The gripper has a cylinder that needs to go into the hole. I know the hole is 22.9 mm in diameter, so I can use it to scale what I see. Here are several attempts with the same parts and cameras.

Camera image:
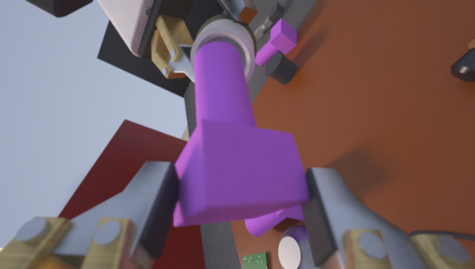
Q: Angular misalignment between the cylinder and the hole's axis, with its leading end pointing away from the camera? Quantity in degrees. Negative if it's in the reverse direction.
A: -15.5
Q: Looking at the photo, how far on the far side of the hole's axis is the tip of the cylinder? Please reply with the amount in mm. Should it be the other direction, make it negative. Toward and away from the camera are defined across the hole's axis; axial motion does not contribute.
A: -1
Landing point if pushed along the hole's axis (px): (219, 59)
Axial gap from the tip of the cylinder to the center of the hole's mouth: 4 mm

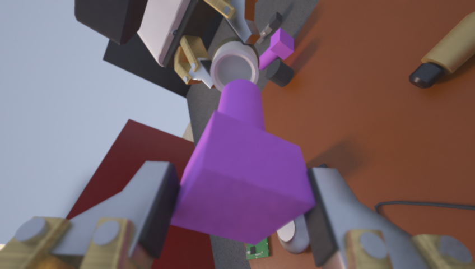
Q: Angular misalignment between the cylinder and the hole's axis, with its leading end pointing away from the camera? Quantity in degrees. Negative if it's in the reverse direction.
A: +1.1
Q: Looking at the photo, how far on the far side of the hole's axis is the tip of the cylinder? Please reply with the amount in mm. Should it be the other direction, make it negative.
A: +1
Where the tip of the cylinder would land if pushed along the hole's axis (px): (242, 77)
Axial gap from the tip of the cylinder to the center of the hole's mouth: 27 mm

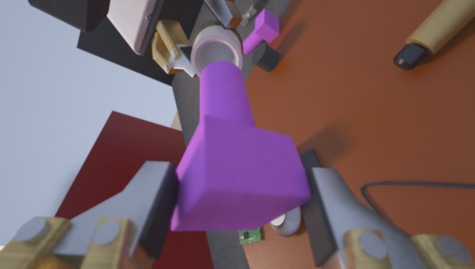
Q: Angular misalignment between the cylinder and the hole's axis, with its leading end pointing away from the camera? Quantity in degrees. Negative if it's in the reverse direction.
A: -4.5
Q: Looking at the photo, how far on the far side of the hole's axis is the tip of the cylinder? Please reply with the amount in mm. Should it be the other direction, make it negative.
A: -3
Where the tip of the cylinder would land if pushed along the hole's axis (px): (222, 58)
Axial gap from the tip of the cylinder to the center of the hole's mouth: 26 mm

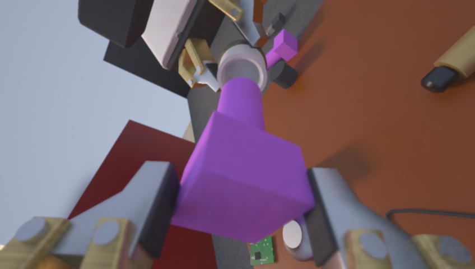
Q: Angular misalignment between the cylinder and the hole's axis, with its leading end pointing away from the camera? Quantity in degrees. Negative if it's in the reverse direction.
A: 0.0
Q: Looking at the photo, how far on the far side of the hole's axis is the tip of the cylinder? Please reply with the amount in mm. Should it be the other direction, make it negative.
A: 0
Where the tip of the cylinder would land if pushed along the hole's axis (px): (241, 78)
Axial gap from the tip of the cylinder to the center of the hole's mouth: 22 mm

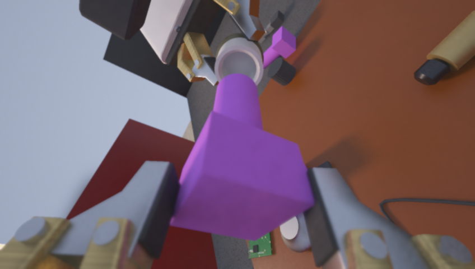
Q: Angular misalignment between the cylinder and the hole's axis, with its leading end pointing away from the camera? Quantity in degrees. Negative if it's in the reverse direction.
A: -2.0
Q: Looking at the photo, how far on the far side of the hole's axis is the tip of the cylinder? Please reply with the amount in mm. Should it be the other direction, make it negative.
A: 0
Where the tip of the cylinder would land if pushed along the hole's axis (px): (238, 71)
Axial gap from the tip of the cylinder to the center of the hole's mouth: 28 mm
